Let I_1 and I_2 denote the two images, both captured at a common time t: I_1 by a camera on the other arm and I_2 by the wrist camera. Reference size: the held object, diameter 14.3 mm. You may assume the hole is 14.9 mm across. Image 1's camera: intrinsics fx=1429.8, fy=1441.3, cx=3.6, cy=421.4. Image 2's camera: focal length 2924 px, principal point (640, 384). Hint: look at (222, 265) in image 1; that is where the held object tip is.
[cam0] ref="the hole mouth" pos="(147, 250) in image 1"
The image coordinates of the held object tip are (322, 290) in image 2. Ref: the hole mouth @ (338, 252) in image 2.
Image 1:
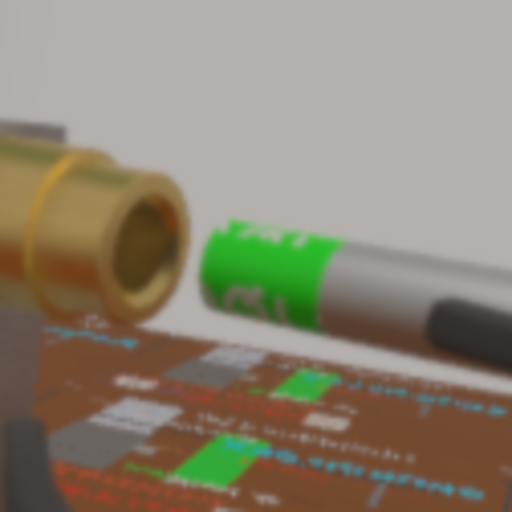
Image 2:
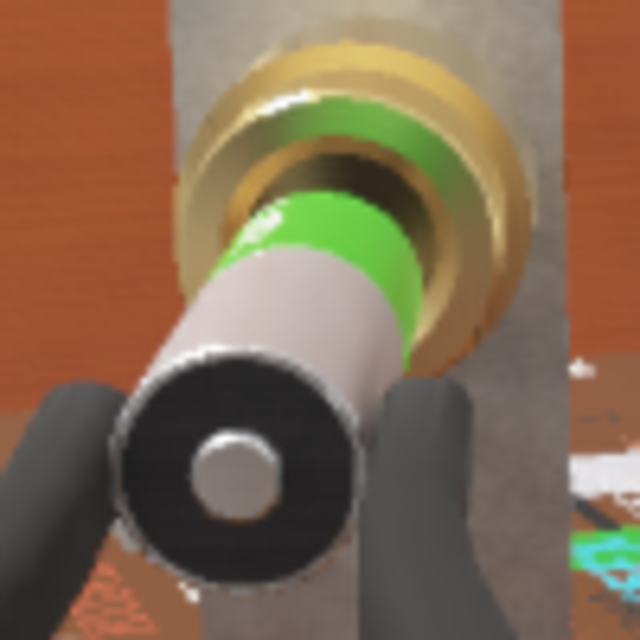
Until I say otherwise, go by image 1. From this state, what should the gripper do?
It's lined up and straight, so guide it straight in.
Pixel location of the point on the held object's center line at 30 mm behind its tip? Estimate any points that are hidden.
(402, 302)
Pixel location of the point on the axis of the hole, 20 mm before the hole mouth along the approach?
(254, 272)
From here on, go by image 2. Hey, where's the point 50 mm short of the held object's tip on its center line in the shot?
(238, 474)
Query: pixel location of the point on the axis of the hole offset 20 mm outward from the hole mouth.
(313, 307)
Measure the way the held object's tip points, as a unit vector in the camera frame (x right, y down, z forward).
[-0.01, -0.23, 0.97]
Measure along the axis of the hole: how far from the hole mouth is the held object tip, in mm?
14.2 mm
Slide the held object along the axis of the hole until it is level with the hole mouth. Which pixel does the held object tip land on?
(340, 253)
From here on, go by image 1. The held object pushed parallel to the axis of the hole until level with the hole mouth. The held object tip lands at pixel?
(147, 250)
